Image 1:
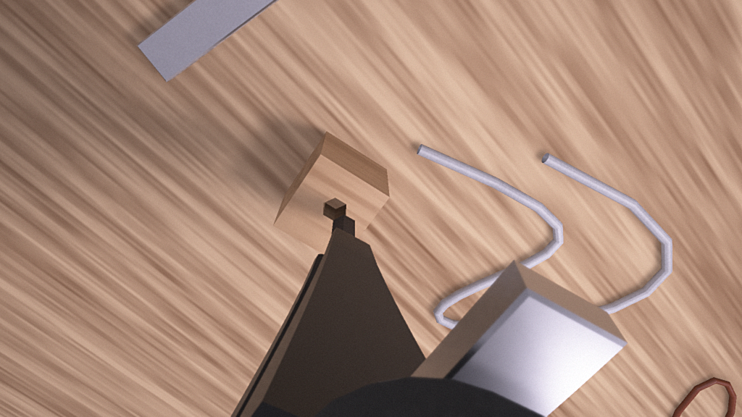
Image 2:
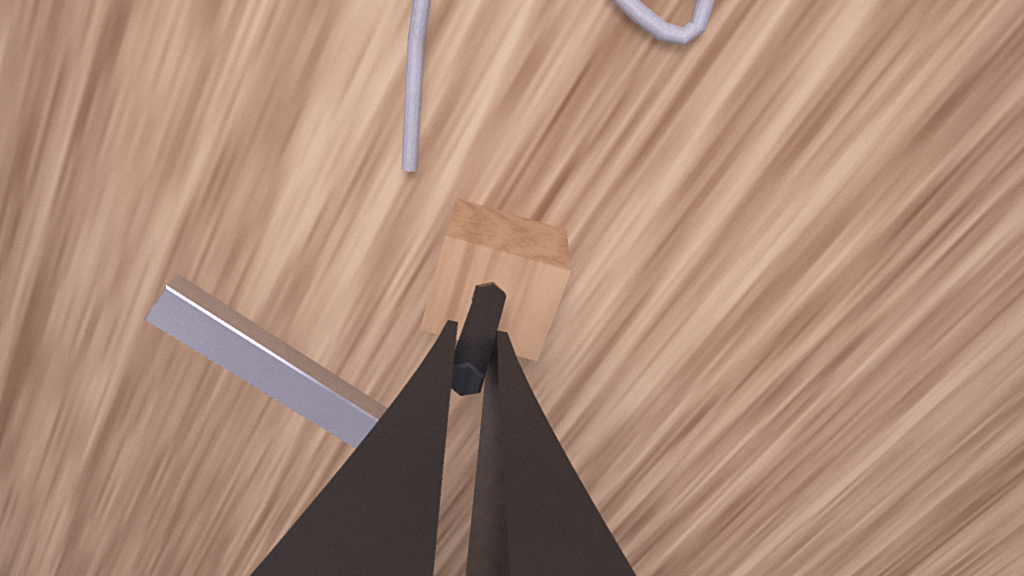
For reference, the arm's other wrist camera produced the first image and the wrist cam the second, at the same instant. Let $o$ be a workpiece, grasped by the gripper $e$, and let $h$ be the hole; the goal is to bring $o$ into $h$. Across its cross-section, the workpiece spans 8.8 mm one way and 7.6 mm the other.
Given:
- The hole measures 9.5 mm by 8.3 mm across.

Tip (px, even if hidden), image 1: [344, 225]
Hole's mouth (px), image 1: [334, 209]
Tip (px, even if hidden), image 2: [490, 298]
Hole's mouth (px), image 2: [488, 297]
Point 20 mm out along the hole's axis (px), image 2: [483, 336]
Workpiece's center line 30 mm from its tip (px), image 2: [469, 365]
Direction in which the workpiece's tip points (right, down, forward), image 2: [0.12, -0.46, 0.88]
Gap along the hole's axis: 8.4 mm
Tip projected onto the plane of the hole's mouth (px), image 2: [492, 283]
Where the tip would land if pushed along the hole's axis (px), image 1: [345, 215]
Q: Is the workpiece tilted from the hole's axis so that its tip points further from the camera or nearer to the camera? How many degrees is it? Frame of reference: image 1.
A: Further, 5°
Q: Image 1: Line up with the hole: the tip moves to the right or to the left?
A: Left
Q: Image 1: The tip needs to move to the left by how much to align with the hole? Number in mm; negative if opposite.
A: +3.9
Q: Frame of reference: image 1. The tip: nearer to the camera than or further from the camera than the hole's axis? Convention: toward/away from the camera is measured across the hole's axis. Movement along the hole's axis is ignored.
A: Further
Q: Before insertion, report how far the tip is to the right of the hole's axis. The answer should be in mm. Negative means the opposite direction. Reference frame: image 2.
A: +0.4
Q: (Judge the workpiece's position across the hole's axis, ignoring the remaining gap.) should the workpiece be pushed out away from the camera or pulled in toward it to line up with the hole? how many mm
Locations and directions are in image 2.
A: pushed out away from the camera, 4.3 mm
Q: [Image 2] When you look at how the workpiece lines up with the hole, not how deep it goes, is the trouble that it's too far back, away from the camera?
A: No
